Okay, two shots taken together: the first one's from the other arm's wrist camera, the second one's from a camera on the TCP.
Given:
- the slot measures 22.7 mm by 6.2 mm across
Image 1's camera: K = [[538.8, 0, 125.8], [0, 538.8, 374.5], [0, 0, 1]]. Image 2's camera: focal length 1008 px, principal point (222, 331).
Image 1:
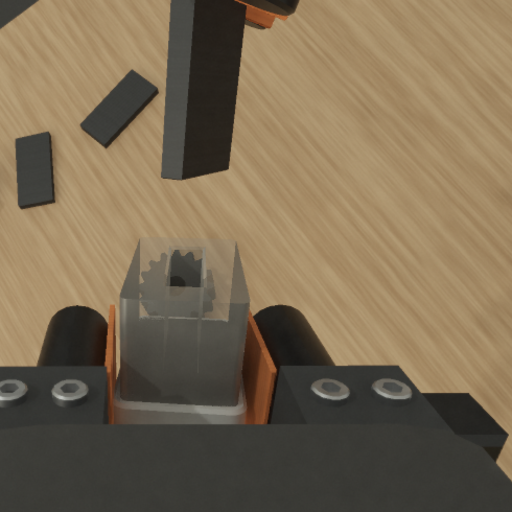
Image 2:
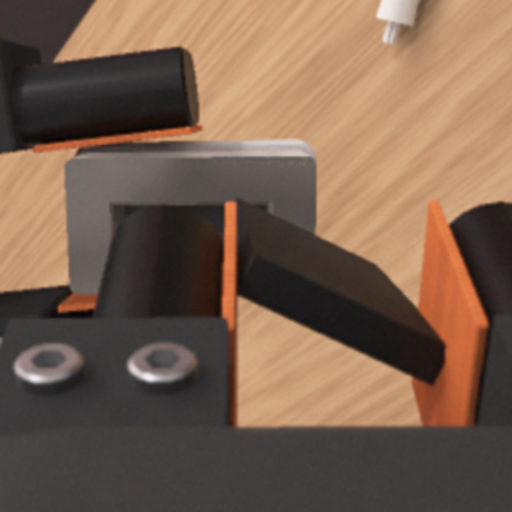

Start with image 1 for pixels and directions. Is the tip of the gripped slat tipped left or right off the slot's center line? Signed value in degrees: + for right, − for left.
-1.6
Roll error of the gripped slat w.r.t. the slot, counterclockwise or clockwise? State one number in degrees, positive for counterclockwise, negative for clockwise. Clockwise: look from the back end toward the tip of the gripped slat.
-26.2
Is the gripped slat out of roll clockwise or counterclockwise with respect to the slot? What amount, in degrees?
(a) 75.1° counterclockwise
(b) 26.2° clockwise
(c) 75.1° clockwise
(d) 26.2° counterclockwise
b
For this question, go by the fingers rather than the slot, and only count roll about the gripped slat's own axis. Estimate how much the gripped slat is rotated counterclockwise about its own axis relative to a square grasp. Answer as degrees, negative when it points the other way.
-26.3
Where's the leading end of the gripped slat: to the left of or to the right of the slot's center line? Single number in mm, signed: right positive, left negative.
1.1
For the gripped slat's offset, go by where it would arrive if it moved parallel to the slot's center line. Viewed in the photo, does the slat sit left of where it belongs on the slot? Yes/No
No
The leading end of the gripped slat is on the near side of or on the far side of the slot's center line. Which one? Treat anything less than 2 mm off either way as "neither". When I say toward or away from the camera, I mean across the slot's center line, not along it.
far side
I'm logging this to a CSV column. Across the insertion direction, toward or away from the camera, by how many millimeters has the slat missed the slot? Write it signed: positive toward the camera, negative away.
-15.1
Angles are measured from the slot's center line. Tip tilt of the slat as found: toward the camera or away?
As found, the tip is tilted 1.6° toward the camera.
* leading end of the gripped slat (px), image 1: (196, 173)
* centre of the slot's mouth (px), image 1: (186, 264)
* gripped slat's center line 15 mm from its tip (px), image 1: (204, 85)
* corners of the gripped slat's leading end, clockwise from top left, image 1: (160, 178), (209, 168), (228, 170), (181, 180)
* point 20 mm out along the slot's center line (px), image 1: (192, 144)
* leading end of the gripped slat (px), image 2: (300, 245)
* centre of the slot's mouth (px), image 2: (191, 226)
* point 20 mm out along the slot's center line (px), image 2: (185, 244)
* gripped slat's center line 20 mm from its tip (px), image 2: (317, 273)
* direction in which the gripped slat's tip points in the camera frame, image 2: [-0.02, -0.25, 0.97]
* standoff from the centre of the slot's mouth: 13.2 mm
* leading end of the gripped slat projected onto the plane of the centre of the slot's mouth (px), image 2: (294, 232)
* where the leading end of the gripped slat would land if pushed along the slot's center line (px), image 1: (192, 242)
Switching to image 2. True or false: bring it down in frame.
False
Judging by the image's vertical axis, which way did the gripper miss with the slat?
Down
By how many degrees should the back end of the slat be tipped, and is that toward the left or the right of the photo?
1.6°, toward the left.
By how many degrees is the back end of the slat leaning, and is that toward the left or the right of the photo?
1.6°, toward the right.
